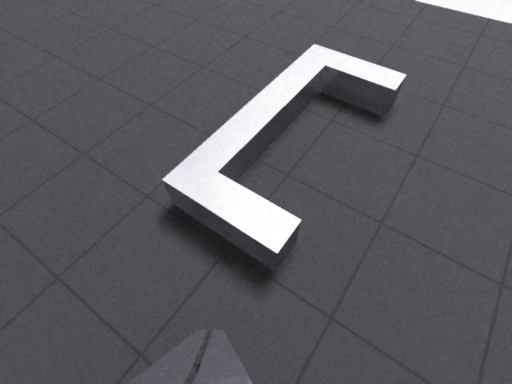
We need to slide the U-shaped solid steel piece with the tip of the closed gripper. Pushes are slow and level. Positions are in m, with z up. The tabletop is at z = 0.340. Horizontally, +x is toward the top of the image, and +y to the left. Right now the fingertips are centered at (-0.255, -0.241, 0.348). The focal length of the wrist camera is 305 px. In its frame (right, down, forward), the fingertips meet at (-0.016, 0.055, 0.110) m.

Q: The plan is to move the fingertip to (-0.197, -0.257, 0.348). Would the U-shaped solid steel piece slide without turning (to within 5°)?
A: Yes.

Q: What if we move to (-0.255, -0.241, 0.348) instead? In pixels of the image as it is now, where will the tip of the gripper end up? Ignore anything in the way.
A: (212, 344)

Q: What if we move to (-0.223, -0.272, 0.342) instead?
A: (289, 264)

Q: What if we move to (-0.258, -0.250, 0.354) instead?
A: (235, 350)

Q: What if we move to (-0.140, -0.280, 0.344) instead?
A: (294, 131)

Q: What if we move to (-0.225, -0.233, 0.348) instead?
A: (197, 265)
